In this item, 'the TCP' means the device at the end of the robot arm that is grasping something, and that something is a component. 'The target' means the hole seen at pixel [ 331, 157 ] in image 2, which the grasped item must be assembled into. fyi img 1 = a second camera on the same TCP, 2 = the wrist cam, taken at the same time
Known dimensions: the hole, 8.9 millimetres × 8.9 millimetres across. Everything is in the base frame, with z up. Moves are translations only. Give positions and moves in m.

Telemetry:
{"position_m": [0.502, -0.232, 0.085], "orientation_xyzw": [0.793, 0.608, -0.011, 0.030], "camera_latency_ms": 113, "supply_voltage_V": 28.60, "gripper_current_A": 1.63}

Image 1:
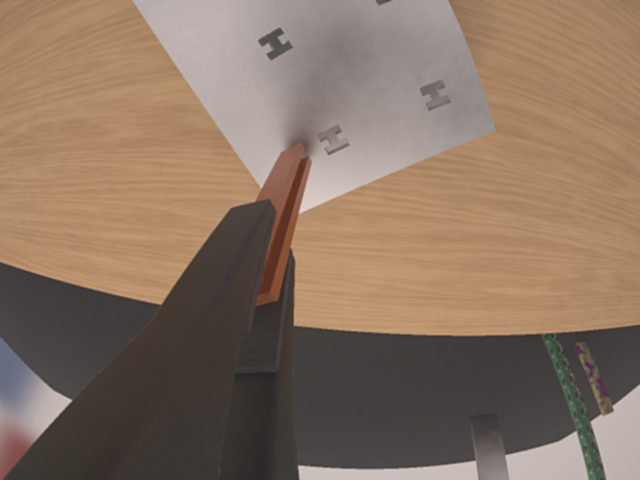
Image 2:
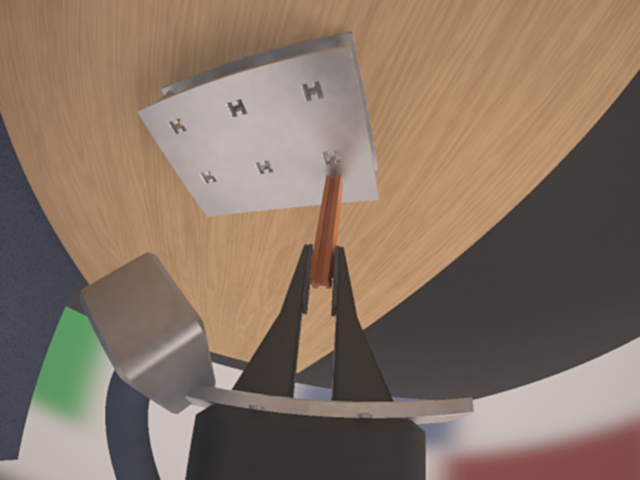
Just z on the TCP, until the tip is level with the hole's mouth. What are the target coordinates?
[0.502, -0.232, 0.083]
